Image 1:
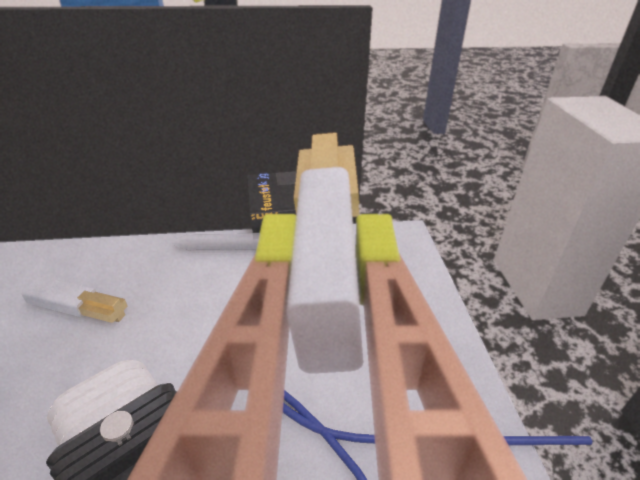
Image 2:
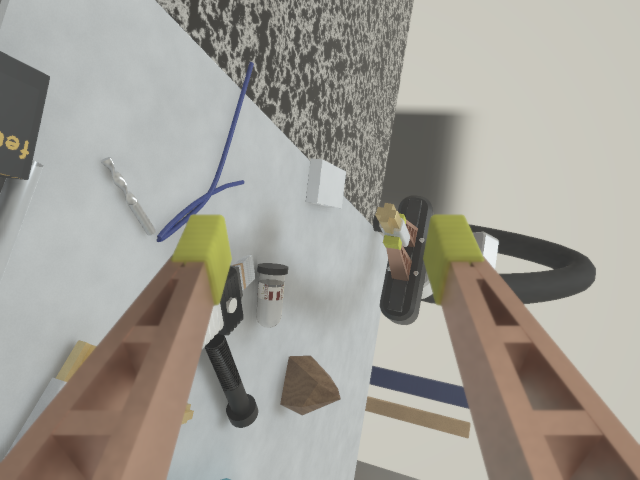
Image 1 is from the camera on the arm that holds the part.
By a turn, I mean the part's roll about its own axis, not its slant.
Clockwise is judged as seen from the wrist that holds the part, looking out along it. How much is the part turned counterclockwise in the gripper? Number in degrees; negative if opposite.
6
